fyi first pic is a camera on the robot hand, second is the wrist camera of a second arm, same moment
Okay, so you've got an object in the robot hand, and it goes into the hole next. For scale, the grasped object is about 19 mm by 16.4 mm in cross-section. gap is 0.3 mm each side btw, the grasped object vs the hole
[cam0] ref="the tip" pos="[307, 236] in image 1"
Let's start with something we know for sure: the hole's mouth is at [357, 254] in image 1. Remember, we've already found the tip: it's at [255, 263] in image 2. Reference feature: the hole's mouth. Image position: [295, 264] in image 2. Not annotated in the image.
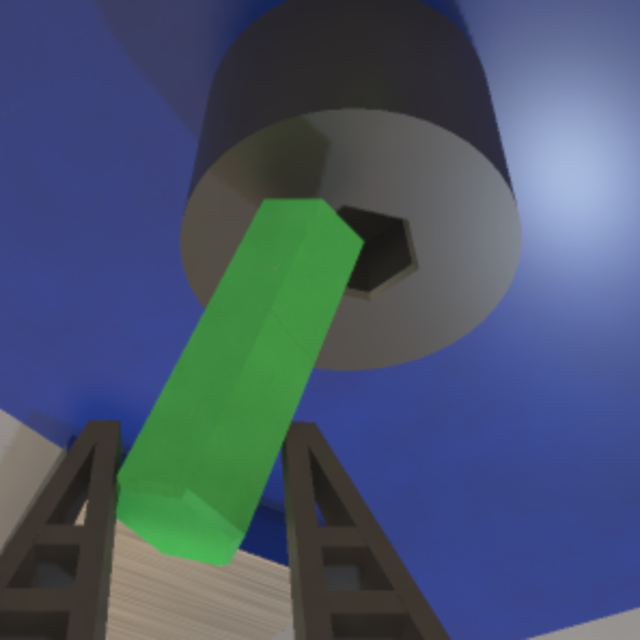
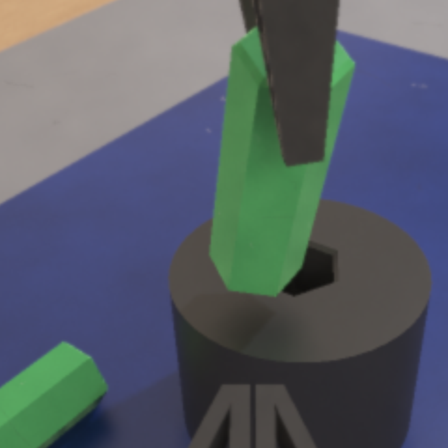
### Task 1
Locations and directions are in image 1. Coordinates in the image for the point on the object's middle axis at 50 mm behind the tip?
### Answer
[183, 503]

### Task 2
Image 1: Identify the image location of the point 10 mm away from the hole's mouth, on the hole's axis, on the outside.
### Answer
[358, 294]

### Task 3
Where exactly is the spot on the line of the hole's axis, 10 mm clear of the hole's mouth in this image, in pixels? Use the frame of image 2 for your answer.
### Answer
[295, 227]

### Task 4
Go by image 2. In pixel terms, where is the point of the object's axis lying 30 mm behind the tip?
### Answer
[274, 160]

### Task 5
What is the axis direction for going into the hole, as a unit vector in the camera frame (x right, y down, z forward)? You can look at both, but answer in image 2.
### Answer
[0.02, 0.77, 0.64]

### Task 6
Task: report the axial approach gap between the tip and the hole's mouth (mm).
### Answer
9 mm

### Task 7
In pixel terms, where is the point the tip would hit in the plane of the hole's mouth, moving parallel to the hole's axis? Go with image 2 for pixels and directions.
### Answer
[255, 295]

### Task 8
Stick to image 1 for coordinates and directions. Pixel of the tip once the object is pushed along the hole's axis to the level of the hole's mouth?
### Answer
[308, 203]

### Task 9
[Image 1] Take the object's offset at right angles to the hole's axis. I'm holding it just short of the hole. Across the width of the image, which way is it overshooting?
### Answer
To the left.

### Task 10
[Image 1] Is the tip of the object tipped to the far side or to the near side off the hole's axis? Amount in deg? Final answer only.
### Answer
near side, 4°

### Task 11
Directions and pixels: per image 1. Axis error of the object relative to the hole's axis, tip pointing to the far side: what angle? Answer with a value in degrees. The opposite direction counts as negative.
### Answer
-4

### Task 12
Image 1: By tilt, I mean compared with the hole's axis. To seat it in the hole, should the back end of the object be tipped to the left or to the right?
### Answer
right

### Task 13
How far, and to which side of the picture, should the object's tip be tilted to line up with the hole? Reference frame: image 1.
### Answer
16° to the left

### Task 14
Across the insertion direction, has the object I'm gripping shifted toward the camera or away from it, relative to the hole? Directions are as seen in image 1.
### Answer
It has shifted toward the camera.
